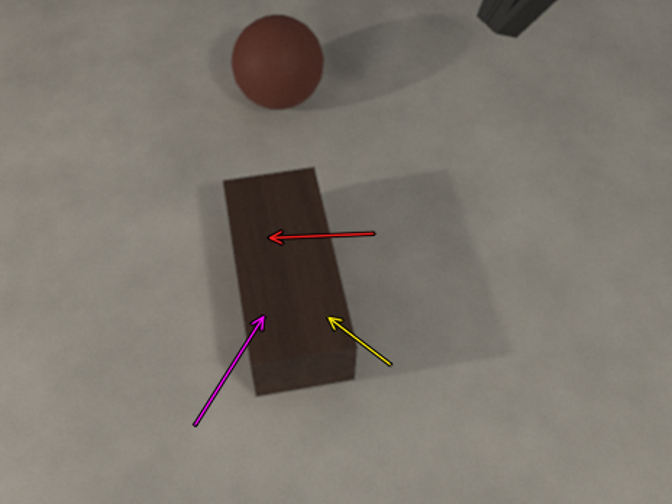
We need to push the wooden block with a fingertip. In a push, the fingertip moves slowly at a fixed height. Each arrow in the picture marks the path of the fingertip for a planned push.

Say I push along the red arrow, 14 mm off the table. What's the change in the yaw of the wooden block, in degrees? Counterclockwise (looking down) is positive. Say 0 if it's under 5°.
32
